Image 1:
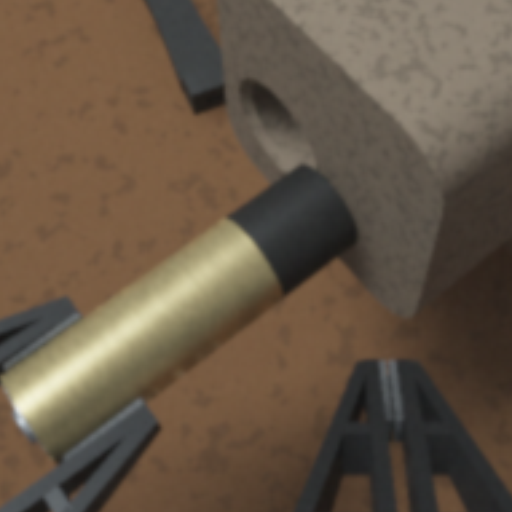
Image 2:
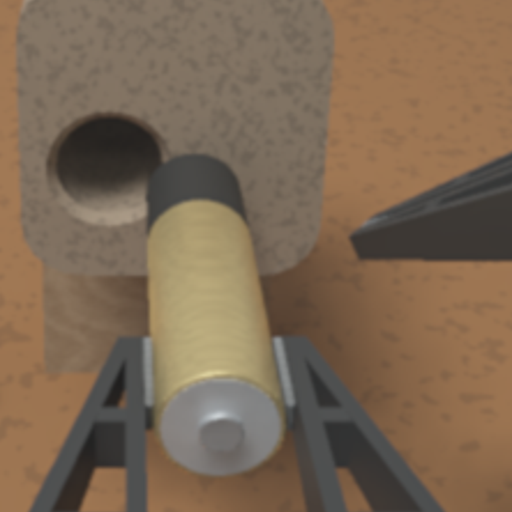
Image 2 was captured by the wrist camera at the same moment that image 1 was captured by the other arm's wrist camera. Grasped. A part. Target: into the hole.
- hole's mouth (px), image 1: (277, 132)
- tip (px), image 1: (328, 203)
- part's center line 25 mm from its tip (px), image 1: (222, 281)
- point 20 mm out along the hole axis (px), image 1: (192, 189)
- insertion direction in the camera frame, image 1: [0.77, -0.51, 0.38]
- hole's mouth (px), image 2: (109, 169)
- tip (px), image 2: (193, 194)
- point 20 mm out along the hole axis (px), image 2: (108, 221)
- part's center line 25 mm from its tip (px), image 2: (201, 266)
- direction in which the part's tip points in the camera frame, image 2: [0.00, -0.37, 0.93]
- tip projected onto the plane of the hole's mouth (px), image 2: (193, 193)
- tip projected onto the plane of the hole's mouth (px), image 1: (329, 202)

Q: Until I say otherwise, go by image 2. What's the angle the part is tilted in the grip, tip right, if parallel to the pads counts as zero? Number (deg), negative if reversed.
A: 0

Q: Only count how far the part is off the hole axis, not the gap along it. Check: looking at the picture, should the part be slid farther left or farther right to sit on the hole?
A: Farther left

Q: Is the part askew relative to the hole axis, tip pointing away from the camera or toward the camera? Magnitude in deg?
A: 1° toward

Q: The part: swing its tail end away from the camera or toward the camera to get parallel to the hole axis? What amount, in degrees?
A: 1° toward

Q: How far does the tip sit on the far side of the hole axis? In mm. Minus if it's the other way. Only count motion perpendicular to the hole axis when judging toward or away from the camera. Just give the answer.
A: +6.0

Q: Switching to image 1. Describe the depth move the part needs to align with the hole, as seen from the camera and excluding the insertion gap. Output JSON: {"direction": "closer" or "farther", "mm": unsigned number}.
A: {"direction": "farther", "mm": 2.1}

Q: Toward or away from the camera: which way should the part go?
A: Away from the camera

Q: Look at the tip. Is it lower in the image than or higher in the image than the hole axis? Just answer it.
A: lower

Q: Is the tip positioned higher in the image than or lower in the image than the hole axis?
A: lower
